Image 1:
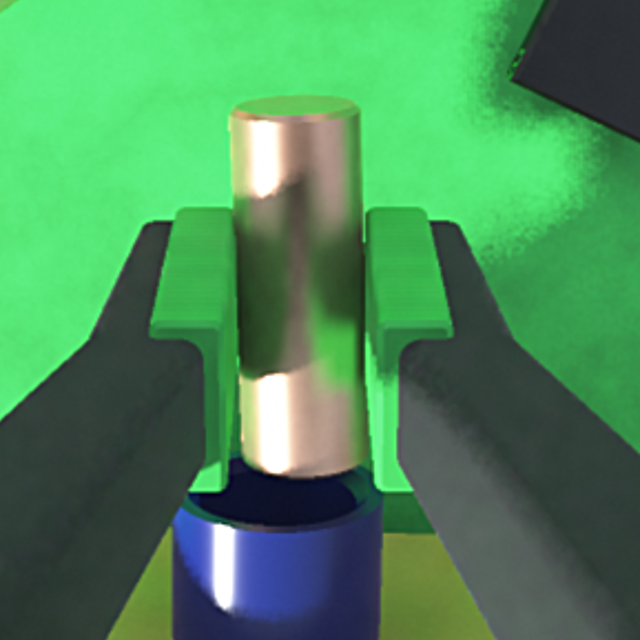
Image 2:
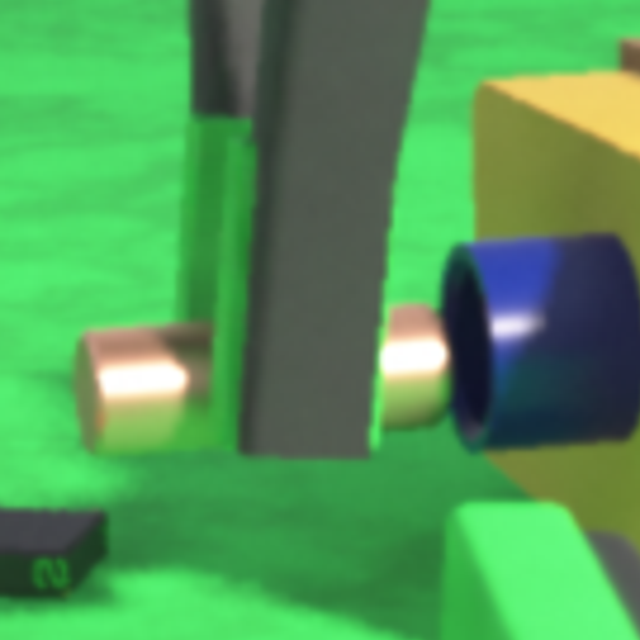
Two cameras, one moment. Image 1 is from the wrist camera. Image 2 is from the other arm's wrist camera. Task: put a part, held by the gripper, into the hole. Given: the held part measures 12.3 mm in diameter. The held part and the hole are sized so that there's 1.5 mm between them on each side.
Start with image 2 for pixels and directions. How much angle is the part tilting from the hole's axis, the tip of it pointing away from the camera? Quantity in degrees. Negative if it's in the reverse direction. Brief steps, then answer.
If it were straight, the part would be seen about 75° from end-on
It's seen about 73° from end-on
Its tail end leans 75 - 73 = 2° nearer to the camera, so its tip points further from the camera
=> +2
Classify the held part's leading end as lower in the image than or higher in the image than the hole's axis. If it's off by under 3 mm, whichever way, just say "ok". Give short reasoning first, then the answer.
Tip at (434, 365), hole at (465, 348)
Gap along the axis ≈ 2.4 mm
Pushed straight in, it lands at (458, 363)
Its miss has a component of 14.4 px toward the bottom of the picture
Scale that way ≈ 10.31 px/mm
Offset = 14.4 / 10.31 = 1.4 mm
=> ok
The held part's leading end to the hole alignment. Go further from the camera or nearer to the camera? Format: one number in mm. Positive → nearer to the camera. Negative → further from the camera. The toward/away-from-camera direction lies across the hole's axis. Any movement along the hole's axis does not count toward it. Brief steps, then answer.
Image 2: tip at (434, 365), hole at (465, 348)
Image 1: tip at (305, 457), hole at (277, 488)
Let g be the gap along the axis, d the offset away from image 2's camera, and s the offset downward in image 2
s ≈ 1.4 mm
In image 2 it looks 3.1 mm out along the axis: 0.96 g + 0.27 d = 3.1
In image 1 it looks 2.7 mm across the axis (right is positive): 0.98 d - 0.2 s = 2.7
Solving: g = 2.4 mm, d = 3.0 mm
=> +3.0
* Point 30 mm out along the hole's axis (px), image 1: (282, 183)
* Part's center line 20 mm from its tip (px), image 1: (299, 258)
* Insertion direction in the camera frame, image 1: [-0.02, 0.98, 0.22]
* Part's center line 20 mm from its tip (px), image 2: (234, 382)
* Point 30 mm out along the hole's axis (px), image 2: (159, 371)
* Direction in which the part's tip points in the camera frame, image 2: [0.98, -0.09, 0.16]
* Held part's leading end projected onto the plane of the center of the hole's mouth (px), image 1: (305, 480)
